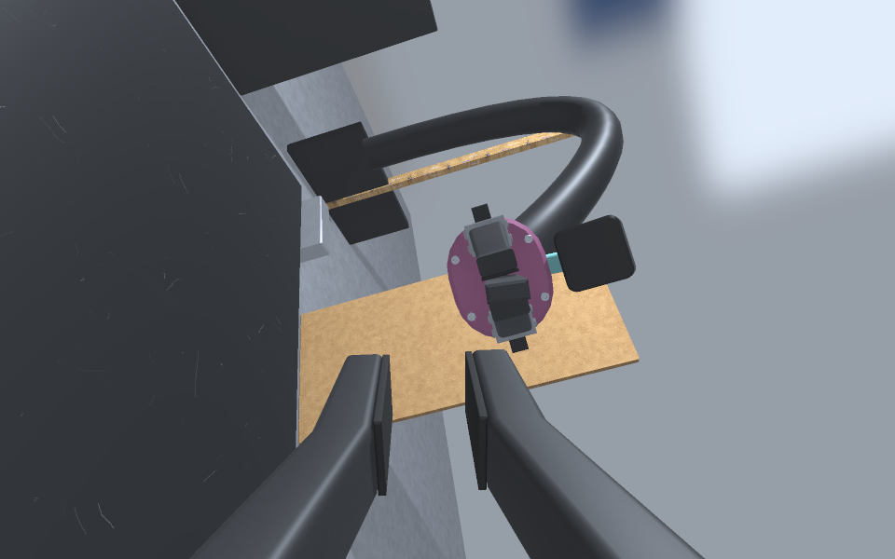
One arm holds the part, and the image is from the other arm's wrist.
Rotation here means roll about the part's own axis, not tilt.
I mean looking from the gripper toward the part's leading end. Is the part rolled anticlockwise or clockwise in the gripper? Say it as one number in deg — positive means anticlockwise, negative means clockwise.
8
